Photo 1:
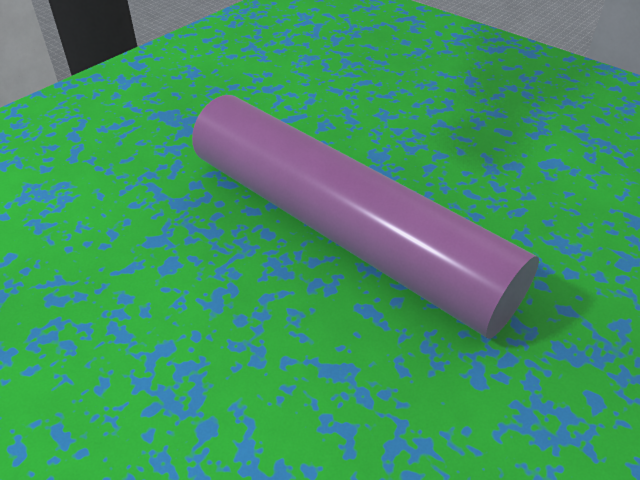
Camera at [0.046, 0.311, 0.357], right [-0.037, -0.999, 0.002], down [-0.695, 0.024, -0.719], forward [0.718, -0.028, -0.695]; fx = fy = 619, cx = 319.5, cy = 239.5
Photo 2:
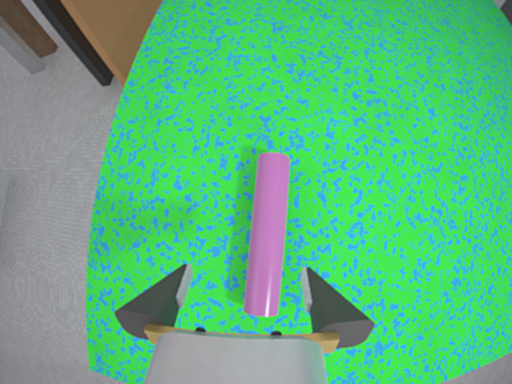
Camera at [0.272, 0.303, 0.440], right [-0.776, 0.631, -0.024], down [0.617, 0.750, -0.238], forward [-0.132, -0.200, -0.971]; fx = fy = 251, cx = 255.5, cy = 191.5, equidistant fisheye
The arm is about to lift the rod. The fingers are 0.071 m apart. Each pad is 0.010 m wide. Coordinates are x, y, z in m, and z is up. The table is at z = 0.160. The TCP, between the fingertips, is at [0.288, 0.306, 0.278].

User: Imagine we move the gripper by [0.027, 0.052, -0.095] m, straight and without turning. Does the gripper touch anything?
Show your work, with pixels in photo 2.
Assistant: Path of the gripper's tip: [246, 271] to [263, 318]
Height above the table: 0.118 m to 0.023 m
Nothing is in the way.
Answer: No.
